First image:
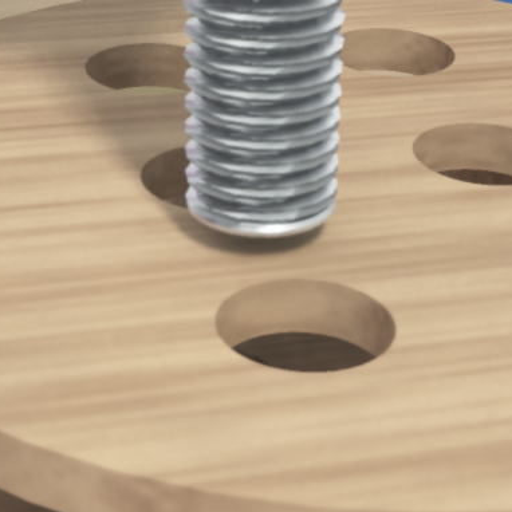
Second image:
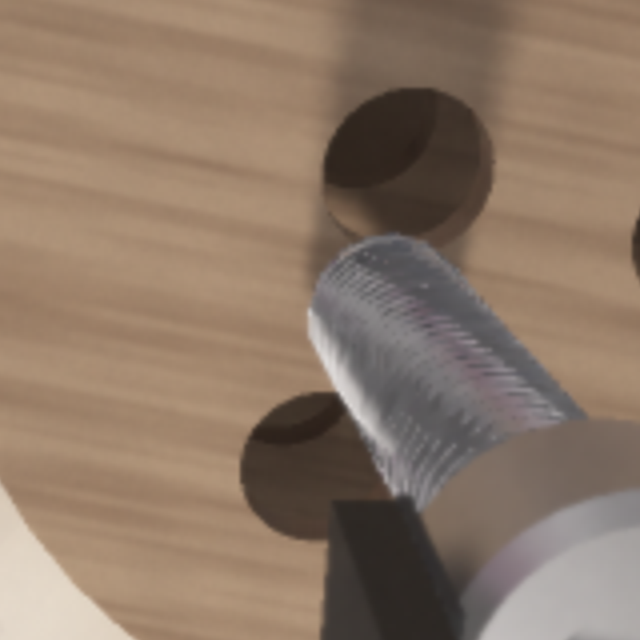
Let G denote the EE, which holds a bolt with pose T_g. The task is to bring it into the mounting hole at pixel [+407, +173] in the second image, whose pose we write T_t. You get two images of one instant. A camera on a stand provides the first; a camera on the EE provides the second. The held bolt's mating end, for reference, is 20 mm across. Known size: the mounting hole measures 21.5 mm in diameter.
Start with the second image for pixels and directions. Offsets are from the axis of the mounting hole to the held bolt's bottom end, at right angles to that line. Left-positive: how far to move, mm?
-2.2 mm

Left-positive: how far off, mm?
2.2 mm

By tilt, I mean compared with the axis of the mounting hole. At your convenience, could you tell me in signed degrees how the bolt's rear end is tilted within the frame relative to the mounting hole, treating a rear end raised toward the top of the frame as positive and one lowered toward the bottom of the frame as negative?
+3°

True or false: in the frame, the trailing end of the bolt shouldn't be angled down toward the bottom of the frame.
False

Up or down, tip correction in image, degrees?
Up 3°

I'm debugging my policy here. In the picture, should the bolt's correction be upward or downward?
Upward

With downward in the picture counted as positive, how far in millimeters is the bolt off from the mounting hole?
+16.6 mm

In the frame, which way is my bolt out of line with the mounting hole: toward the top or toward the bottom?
bottom
